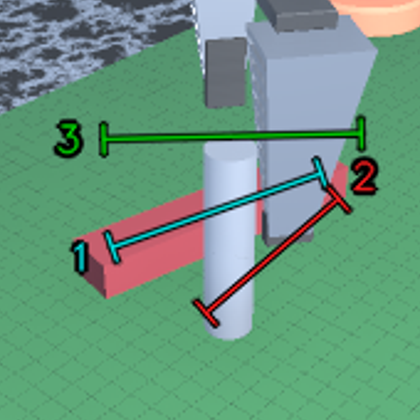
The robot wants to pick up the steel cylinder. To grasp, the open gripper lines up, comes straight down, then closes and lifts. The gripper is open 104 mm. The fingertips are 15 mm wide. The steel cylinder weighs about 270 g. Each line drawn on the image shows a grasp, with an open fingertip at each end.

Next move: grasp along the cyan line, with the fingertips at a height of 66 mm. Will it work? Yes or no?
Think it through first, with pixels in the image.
Open fingertips: [112, 247] and [321, 173]
Way in: clear.
The fingers overlap it by 26 mm from their tips.
Width at the pads: 22 mm
Once gripped, the pads press on it head-on.
Weight: about 270 g
Center of mass: [229, 241], 3 mm horizontally from the middle of where it's gripped
The pads can hold that.
Answer: Yes
